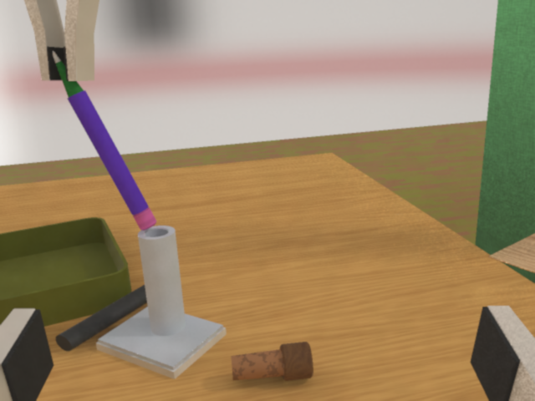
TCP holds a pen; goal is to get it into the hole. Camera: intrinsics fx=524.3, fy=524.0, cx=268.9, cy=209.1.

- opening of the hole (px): (156, 232)
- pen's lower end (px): (149, 226)
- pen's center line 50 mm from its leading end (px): (106, 148)
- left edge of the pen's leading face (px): (142, 230)
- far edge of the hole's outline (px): (155, 228)
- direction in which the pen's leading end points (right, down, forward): [0.41, 0.87, 0.27]
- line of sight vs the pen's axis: 78°
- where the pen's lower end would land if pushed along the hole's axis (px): (149, 231)
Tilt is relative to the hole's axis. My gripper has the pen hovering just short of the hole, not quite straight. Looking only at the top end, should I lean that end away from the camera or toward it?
Toward the camera.
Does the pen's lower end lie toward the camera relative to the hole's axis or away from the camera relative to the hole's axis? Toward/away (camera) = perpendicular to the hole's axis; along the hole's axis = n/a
away
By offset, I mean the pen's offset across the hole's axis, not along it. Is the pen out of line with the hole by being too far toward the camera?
No
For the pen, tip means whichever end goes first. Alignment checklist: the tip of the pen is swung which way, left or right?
right
